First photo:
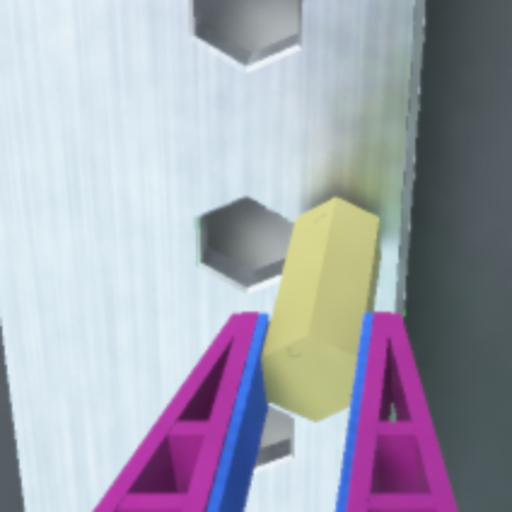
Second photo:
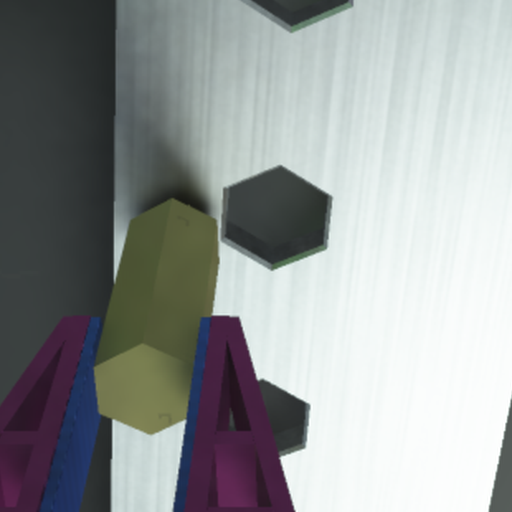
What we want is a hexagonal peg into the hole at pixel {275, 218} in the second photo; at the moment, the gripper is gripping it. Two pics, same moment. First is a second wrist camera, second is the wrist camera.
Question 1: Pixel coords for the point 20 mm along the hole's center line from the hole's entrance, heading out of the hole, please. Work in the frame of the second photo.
[268, 315]
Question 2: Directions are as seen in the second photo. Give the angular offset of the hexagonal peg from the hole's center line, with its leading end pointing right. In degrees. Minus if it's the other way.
0
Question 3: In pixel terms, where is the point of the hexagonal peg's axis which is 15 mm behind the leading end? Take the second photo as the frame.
[161, 313]
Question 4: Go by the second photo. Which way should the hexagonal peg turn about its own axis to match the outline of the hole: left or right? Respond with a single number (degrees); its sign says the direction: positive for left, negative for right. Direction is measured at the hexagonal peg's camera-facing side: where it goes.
-5
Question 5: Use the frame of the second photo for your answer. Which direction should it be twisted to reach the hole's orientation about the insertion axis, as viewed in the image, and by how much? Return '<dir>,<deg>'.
clockwise,5
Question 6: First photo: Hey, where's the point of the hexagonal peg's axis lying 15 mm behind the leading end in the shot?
[326, 306]
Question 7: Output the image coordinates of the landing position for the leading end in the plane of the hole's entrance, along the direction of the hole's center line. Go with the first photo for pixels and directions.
[340, 231]
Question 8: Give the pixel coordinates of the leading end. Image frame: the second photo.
[175, 240]
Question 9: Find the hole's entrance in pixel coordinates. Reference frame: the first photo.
[246, 245]
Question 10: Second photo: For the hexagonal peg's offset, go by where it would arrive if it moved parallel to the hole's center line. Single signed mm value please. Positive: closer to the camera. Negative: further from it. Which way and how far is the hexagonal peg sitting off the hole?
-4.0
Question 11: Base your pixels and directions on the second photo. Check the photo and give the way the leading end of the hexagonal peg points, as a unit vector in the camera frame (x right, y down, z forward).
[0.00, -0.52, 0.86]
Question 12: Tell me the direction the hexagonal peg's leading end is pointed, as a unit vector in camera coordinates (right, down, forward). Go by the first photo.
[0.00, -0.52, 0.86]
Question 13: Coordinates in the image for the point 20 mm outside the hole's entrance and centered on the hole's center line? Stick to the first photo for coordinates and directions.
[218, 339]
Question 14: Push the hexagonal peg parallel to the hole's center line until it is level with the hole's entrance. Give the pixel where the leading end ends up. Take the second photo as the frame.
[176, 234]
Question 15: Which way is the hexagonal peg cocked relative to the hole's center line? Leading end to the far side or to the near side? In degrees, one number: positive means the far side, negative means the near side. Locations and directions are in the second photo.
0
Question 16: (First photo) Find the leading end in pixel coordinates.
[339, 237]
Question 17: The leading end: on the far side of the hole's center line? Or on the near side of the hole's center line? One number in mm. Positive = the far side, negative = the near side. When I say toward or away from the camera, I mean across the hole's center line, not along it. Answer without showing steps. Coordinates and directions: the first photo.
-5.5
